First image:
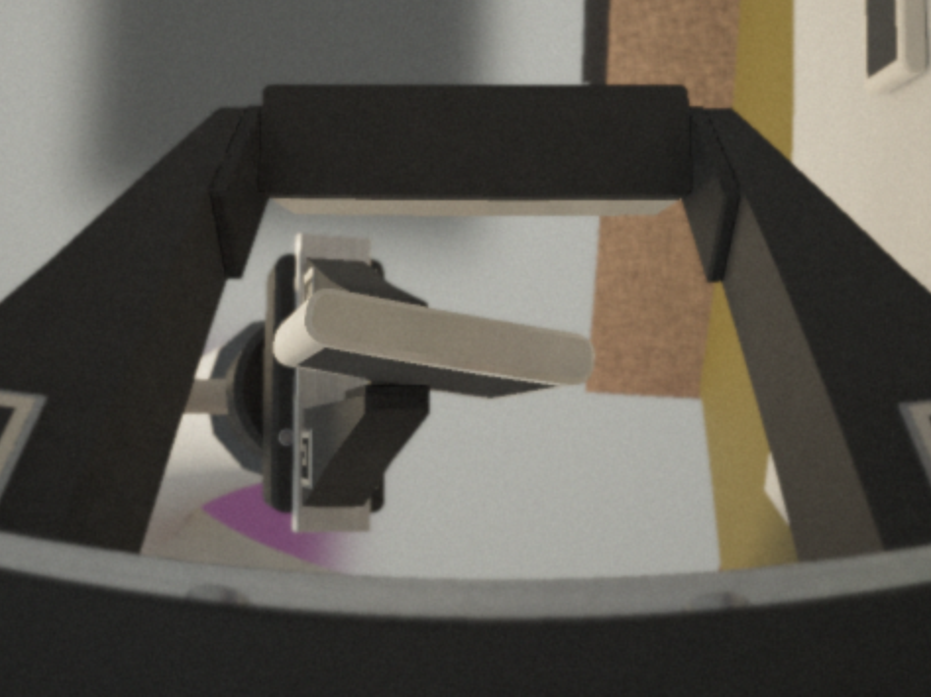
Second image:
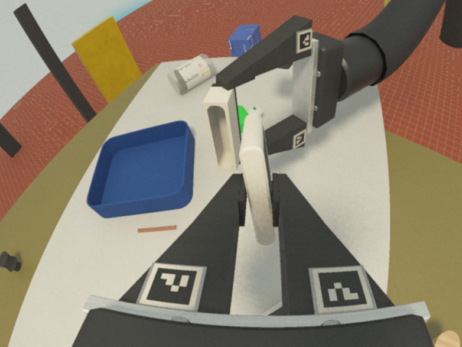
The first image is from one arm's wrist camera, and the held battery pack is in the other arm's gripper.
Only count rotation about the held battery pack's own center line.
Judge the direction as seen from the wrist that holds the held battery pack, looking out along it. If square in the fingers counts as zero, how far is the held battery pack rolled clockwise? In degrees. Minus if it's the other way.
-9
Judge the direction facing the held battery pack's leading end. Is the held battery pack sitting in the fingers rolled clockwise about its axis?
Yes
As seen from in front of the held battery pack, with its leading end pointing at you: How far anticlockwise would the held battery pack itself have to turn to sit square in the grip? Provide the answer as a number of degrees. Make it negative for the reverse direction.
9
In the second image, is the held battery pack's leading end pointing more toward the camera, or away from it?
Away
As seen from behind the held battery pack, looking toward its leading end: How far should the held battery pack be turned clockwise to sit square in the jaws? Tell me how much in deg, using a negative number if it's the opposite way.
9
